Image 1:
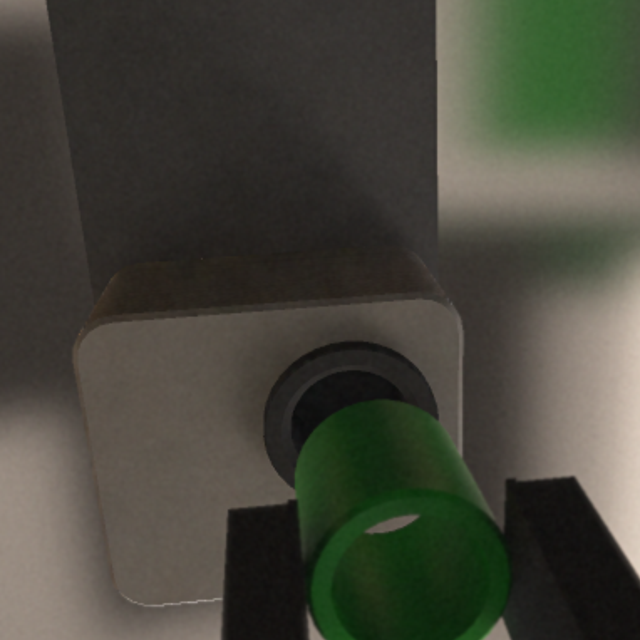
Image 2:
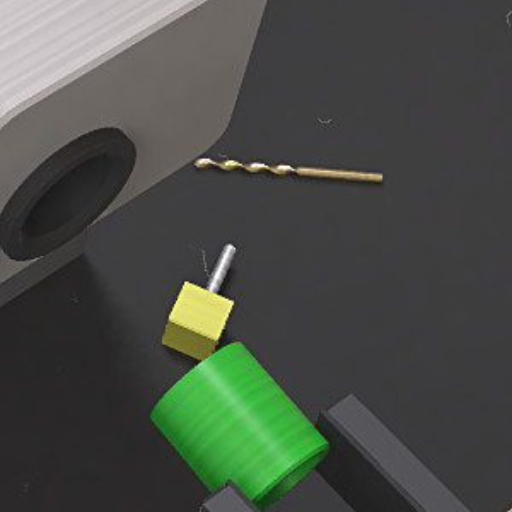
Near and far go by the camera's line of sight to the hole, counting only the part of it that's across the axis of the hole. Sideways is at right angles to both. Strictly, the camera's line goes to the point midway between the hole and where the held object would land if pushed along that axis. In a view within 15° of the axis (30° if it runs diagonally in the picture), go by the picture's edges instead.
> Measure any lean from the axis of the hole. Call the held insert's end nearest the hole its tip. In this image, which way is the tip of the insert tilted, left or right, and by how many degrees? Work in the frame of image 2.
Right, 2 degrees
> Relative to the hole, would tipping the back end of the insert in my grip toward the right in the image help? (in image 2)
Yes
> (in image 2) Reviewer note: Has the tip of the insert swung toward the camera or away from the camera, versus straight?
The tip has swung 3° toward the camera.
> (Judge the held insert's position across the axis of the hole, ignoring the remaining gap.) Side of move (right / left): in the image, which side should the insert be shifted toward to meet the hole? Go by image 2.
Right
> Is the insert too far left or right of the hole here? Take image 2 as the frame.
left
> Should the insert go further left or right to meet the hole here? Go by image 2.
right
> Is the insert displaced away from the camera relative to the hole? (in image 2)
Yes
